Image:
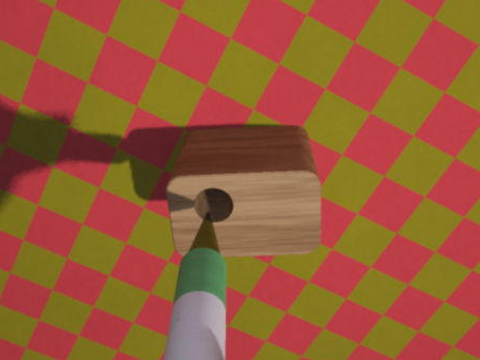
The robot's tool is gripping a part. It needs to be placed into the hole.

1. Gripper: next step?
Swing the part's rear end 2° to the left and 2° away from the viewer, pivoting on its leading end. Shift the part 1 mm to the right. Then guide it straight in.
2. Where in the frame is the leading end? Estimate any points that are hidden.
(208, 213)
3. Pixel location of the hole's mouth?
(213, 205)
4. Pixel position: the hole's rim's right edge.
(233, 208)
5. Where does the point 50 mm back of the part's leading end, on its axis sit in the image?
(199, 305)
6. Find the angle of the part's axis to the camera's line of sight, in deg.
29°
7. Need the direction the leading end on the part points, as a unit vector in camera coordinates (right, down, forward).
[-0.03, -0.37, 0.93]
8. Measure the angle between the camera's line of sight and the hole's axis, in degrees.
30°
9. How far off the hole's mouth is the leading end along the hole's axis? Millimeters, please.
7 mm
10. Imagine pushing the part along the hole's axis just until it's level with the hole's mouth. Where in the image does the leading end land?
(209, 204)
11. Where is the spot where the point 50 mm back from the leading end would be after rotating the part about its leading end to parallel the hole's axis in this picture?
(190, 310)
